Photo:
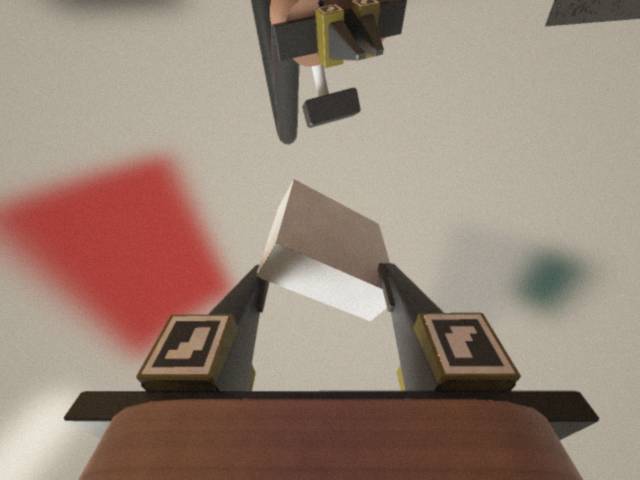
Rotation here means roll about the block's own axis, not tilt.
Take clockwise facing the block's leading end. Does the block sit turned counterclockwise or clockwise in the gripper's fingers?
Counterclockwise
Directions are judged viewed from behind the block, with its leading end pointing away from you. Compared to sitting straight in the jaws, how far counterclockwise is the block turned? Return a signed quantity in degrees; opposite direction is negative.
-30.6
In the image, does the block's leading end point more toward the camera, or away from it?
Away
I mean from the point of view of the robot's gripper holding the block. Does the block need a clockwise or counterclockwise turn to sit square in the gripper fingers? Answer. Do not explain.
Counterclockwise
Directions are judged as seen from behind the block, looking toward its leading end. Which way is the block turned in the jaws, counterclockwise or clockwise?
Clockwise
